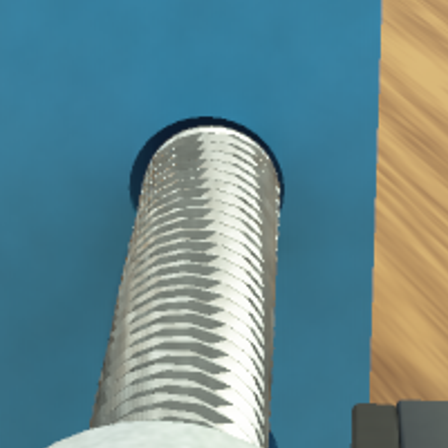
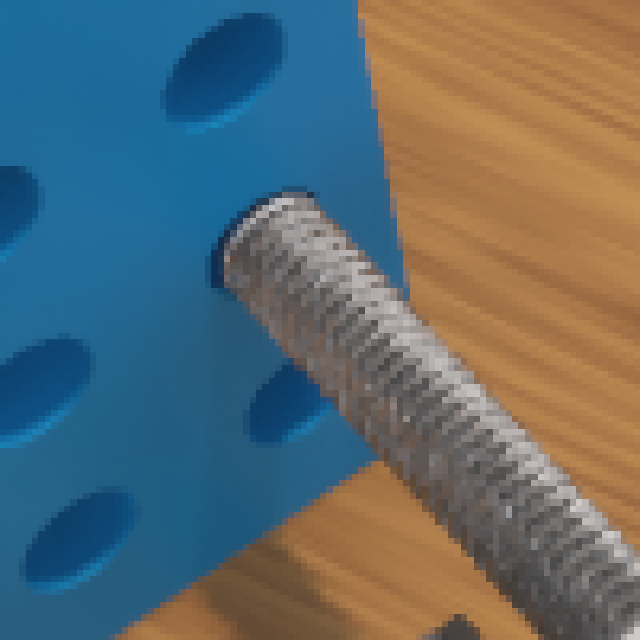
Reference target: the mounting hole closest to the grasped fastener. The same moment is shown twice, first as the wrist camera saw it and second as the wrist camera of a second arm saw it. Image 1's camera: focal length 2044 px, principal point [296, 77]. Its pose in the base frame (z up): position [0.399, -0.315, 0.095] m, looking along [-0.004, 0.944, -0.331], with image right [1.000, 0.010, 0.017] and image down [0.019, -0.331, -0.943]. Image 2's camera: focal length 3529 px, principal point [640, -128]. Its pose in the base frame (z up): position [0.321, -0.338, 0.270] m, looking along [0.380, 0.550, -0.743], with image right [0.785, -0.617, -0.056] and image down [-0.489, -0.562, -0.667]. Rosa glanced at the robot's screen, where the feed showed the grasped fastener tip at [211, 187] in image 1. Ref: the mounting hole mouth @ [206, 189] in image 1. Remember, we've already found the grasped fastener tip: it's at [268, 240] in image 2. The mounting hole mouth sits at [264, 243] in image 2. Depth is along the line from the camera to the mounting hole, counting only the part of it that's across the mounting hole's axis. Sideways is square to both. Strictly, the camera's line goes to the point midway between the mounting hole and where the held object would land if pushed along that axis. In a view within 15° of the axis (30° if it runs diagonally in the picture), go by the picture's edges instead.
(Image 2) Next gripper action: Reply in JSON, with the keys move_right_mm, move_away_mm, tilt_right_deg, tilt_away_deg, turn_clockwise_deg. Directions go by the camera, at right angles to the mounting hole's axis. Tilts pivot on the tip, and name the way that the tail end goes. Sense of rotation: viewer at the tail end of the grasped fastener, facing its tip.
{"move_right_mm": -0.4, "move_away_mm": 0.1, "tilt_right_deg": 0, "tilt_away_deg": 0, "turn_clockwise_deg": 0}
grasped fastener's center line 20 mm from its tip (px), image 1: [195, 309]
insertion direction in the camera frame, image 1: [0.01, -0.33, 0.94]
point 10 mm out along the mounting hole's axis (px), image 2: [334, 321]
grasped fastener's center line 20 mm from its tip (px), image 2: [412, 399]
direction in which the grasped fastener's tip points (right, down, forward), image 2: [-0.62, -0.56, 0.55]
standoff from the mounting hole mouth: 0 mm
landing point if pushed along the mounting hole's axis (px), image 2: [267, 239]
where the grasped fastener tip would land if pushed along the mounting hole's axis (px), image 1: [211, 186]
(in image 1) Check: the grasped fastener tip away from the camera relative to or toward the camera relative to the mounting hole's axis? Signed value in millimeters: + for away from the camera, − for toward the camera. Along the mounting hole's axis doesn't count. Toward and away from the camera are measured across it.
0
